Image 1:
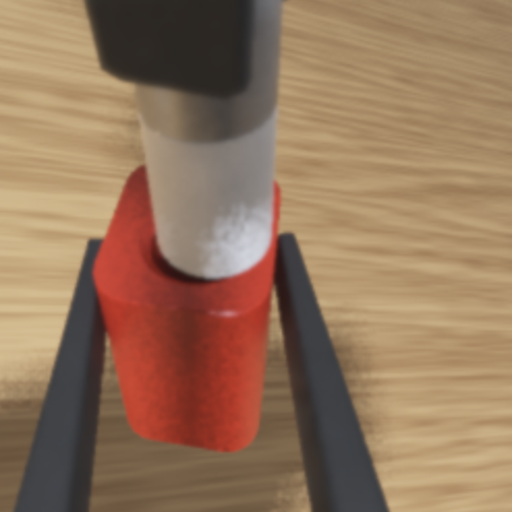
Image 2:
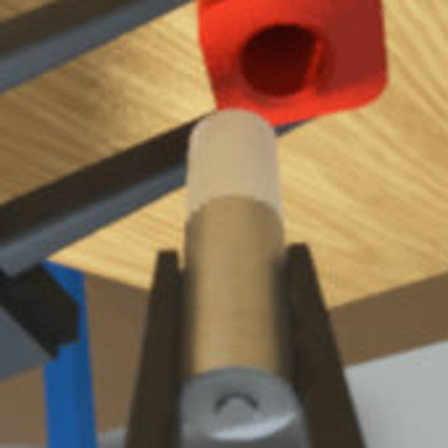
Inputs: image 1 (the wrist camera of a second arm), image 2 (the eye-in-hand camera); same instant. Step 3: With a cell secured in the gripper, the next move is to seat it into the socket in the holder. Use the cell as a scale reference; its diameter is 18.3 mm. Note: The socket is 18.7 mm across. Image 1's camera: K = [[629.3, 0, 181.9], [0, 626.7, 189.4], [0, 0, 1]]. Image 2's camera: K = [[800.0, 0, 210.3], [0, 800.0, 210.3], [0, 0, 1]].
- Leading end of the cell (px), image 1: (214, 233)
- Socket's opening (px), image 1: (196, 239)
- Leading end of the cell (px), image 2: (233, 144)
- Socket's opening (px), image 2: (282, 66)
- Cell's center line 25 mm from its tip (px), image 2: (234, 224)
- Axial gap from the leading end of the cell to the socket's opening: 17 mm
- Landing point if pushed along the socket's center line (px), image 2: (230, 99)
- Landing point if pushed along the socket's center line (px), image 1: (215, 296)
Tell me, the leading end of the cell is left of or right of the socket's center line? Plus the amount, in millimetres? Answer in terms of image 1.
3 mm right
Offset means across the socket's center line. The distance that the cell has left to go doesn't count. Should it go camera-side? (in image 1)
No.
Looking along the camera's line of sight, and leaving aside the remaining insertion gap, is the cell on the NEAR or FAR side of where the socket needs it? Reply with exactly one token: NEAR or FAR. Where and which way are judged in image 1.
NEAR
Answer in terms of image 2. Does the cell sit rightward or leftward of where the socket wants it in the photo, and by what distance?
Leftward, 12 mm
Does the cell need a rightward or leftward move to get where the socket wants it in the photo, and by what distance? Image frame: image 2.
Rightward, 12 mm
